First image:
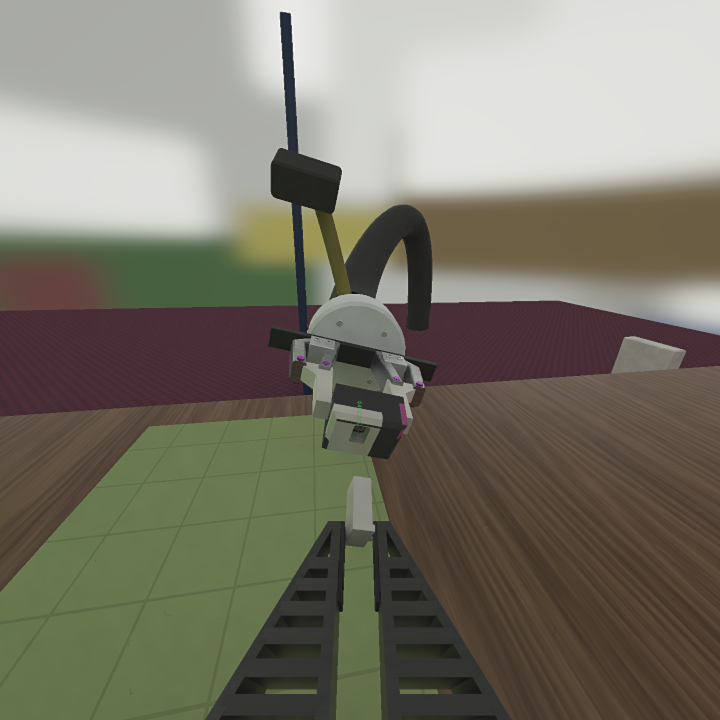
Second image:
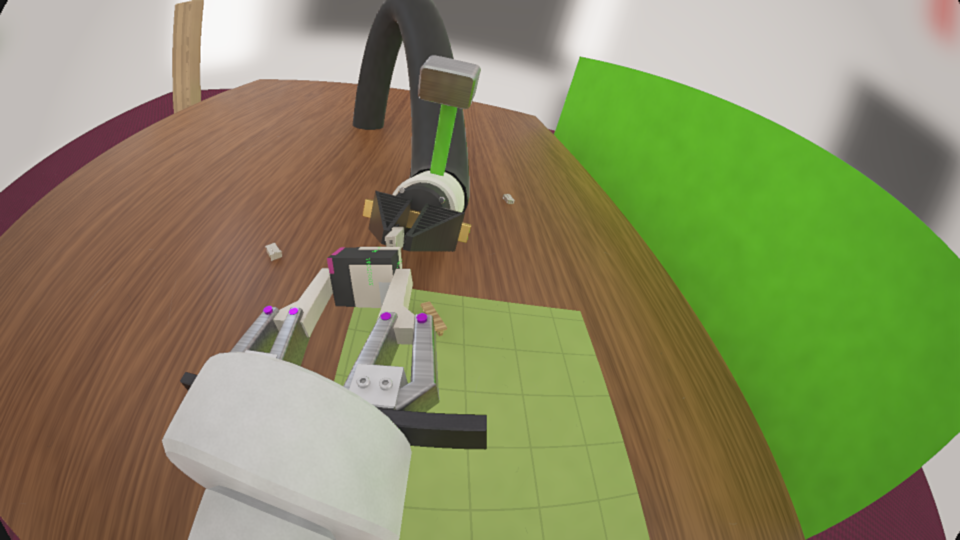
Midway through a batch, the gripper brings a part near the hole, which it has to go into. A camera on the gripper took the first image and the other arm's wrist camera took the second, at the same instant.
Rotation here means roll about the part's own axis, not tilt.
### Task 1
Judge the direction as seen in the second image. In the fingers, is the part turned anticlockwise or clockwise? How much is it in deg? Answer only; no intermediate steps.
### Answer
15.4 degrees anticlockwise

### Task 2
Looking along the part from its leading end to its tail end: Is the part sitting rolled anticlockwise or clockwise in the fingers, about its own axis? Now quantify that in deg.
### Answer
15.4 degrees anticlockwise

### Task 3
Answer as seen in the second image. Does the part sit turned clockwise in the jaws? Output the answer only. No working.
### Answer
no

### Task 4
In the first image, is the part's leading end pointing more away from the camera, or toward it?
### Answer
away

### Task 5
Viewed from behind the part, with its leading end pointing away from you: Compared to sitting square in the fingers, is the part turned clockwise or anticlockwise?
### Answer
clockwise
